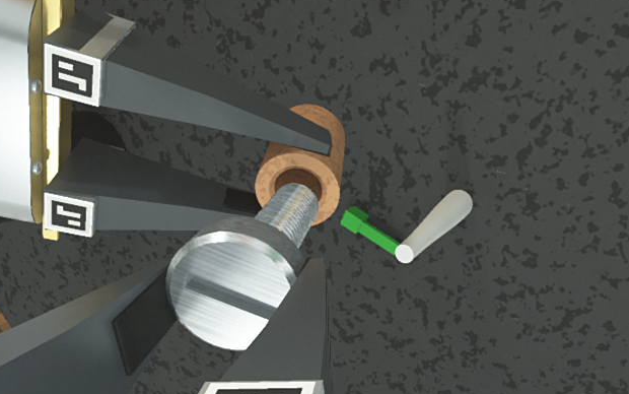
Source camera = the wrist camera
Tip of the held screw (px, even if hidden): (296, 204)
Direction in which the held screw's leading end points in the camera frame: [-0.02, -0.40, 0.92]
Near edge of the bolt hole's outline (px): (302, 171)
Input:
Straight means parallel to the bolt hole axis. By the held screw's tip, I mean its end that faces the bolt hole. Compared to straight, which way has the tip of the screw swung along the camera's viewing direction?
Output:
Away from the camera
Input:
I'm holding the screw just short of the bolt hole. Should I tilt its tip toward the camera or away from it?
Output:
Toward the camera.
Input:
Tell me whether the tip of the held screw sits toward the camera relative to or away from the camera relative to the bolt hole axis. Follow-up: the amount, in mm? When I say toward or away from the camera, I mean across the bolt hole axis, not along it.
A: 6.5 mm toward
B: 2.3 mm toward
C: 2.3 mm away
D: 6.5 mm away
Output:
C
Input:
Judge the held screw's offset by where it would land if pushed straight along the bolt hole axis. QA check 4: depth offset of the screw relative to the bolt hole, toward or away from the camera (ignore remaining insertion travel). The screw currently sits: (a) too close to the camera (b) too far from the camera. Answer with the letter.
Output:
b
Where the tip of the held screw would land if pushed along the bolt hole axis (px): (298, 196)
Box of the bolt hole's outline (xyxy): [273, 170, 321, 212]
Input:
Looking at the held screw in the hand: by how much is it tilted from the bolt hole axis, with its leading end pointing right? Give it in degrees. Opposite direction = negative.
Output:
7
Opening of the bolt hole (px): (297, 191)
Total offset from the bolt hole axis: 2.4 mm
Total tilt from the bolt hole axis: 13 degrees
